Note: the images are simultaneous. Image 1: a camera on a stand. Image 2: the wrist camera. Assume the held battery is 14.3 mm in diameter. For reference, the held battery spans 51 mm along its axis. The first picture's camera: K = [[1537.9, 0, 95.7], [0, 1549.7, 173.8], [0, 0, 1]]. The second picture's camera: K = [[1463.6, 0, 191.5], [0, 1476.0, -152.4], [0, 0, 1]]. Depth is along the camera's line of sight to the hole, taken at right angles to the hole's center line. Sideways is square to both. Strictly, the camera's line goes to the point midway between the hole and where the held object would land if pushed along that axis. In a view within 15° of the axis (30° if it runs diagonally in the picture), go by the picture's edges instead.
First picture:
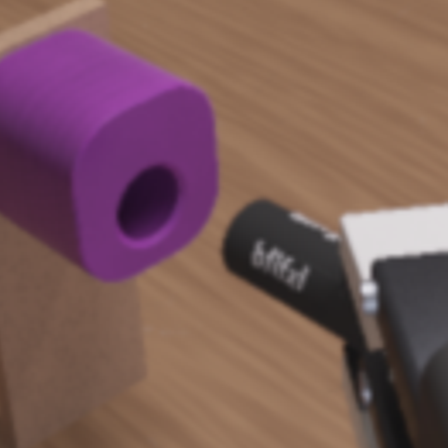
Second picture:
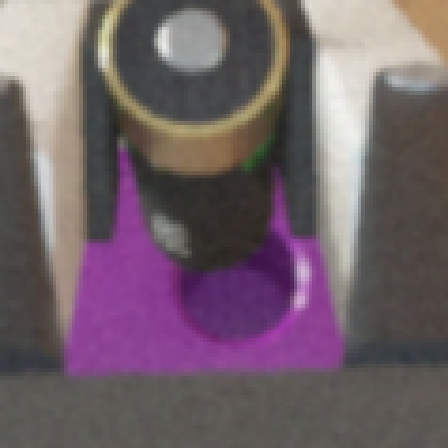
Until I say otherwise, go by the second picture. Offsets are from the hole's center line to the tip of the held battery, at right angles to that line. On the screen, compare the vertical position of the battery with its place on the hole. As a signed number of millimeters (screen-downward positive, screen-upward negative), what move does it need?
+2.4 mm

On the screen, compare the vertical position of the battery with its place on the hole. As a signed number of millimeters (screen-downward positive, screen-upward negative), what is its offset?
-2.4 mm

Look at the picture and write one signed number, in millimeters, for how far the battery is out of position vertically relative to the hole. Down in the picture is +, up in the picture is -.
-2.4 mm

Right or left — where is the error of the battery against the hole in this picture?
Left
